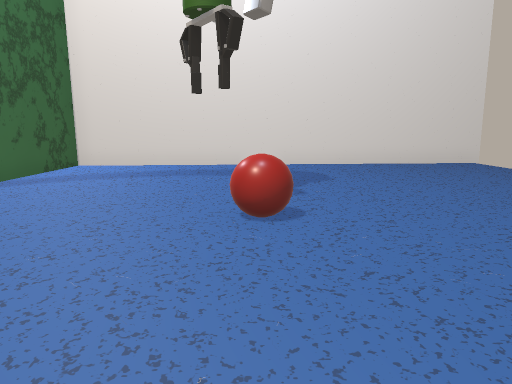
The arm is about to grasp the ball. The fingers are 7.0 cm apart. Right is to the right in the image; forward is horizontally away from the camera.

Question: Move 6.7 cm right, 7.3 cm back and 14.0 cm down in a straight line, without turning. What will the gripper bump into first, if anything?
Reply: The ball
